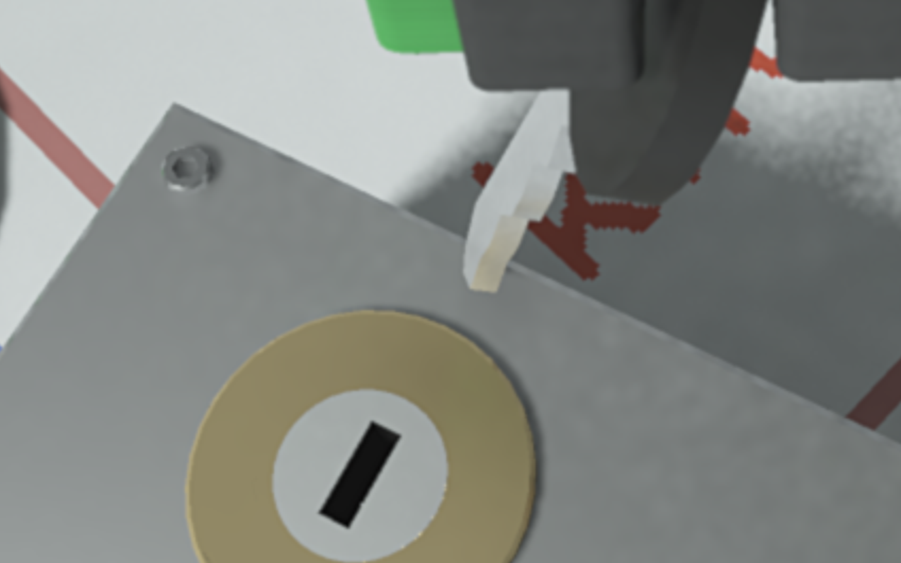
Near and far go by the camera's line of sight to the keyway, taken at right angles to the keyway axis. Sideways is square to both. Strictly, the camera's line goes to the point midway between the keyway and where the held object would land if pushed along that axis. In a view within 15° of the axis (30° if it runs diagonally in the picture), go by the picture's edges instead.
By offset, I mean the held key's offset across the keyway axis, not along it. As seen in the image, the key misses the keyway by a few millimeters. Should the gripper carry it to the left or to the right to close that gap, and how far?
To the left, 15.5 mm
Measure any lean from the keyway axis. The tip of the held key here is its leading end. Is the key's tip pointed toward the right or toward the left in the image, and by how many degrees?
Toward the left, 18°
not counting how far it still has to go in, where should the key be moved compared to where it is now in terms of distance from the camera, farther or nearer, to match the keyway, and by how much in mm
nearer, 12.0 mm
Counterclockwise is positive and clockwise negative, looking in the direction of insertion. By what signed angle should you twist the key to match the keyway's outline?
-25°
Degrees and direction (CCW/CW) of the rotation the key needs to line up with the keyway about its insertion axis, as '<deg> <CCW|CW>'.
25 CW
